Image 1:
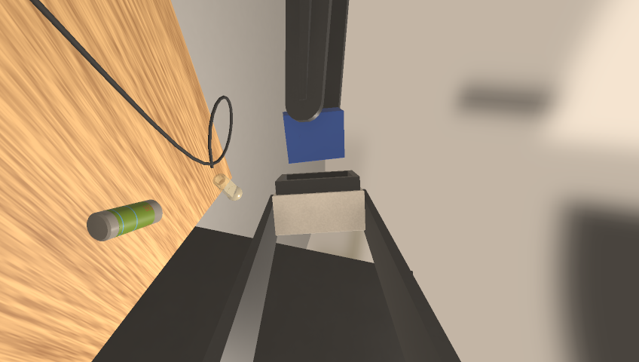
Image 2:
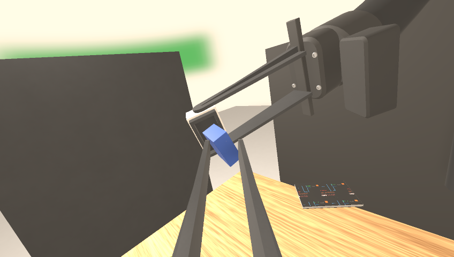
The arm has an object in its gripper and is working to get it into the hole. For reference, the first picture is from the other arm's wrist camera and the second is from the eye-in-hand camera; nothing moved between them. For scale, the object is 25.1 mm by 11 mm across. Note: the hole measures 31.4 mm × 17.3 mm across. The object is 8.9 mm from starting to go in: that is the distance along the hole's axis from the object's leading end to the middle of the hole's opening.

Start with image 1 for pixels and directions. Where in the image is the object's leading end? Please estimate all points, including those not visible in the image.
(315,156)

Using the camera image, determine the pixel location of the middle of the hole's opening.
(317,175)

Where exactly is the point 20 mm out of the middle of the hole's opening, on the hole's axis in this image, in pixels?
(314,132)

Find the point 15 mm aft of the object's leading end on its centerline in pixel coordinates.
(313,124)

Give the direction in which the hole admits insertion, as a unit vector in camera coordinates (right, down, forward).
[0.06, 0.98, 0.17]

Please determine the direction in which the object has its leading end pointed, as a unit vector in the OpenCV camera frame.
[0.06, 0.91, 0.41]

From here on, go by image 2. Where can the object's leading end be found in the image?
(216,140)

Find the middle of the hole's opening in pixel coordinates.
(211,135)

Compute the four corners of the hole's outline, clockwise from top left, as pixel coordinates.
(193,124), (213,115), (228,145), (210,154)

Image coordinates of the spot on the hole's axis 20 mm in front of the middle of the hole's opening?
(216,147)

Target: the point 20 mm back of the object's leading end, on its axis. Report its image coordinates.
(228,149)

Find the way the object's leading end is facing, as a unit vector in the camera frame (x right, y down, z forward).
[-0.47, -0.28, 0.84]

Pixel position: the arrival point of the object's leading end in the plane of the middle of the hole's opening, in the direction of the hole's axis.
(214,135)

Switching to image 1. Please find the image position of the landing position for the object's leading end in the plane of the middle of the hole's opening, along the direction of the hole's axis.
(316,175)

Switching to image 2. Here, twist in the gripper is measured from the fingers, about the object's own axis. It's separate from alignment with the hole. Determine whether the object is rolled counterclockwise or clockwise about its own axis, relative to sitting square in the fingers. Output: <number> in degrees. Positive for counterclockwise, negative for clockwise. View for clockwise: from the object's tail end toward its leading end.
30

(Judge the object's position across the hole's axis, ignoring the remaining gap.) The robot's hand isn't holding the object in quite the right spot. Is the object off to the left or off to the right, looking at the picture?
It's off to the right.

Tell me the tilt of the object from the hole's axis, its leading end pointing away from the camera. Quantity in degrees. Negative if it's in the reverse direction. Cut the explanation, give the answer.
1

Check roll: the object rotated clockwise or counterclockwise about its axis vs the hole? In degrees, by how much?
Counterclockwise, 7°

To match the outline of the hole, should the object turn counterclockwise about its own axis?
No

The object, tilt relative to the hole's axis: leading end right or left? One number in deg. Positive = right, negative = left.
-15

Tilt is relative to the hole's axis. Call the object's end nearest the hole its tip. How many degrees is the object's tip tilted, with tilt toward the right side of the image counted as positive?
-15°

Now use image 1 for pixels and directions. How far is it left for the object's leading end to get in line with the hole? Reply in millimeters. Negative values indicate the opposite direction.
-0.3
